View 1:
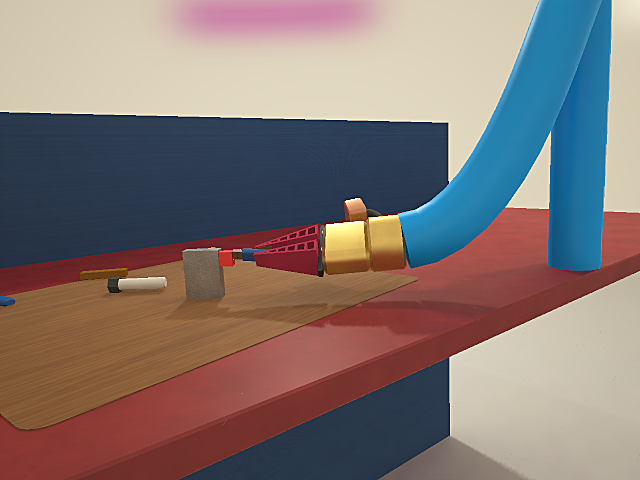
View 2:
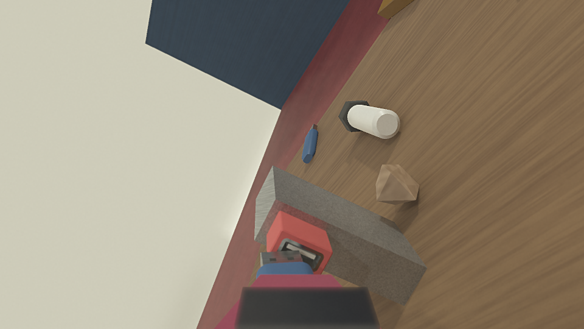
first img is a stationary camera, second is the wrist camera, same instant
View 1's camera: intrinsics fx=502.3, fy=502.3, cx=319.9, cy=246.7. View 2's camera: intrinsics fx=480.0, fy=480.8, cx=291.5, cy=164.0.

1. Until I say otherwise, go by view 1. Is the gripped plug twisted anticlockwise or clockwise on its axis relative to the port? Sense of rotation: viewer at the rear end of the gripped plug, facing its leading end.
Anticlockwise

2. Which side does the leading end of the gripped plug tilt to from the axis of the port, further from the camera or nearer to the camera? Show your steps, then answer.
If it were straight, the gripped plug would be seen about 74° from end-on
It's seen about 77° from end-on
Its rear end leans 77 - 74 = 3° further from the camera, so its leading end points nearer to the camera
Answer: Nearer

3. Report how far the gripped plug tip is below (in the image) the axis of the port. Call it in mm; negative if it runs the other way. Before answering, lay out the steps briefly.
Leading end at x=233, y=254, port at x=233, y=258
Gap along the axis ≈ 0.6 mm
Pushed straight in, it lands at x=232, y=254
Its miss has a component of 4.0 px toward the top of the picture
Scale that way ≈ 0.82 px/mm
Offset = 4.0 / 0.82 = 4.9 mm
Answer: -4.9

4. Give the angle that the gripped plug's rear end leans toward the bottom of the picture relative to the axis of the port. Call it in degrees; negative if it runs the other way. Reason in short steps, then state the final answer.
Leading end at x=233, y=254
20 mm back along its center line: x=249, y=254
If it were straight, that would be at x=249, y=253
The difference has a component of 1.0 px toward the bottom of the picture
At about 0.82 px/mm, that's 1.0 / 0.82 = 1.2 mm
Its rear end leans asin(1.2 / 20) = 3° that way, so its leading end points toward the top of the picture
Answer: +3

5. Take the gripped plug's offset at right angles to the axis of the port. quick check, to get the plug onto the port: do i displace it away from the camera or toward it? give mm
away from the camera, 4.1 mm

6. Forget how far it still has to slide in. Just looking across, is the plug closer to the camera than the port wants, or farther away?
closer
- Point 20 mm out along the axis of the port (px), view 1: x=249, y=257
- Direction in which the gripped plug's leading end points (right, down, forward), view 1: [-1.00, -0.03, 0.06]
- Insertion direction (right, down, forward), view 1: [-0.99, 0.03, 0.10]
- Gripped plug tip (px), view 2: x=279, y=257
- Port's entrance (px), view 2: x=300, y=255
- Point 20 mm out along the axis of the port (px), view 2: x=305, y=287
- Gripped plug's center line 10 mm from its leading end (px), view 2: x=283, y=273
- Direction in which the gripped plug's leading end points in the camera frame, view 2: [-0.13, -0.26, 0.96]
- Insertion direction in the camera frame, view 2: [-0.06, -0.25, 0.97]
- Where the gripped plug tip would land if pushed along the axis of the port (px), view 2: x=279, y=256

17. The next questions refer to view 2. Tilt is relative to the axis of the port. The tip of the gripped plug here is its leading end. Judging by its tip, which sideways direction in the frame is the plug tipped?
Left

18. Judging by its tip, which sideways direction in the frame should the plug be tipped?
Right
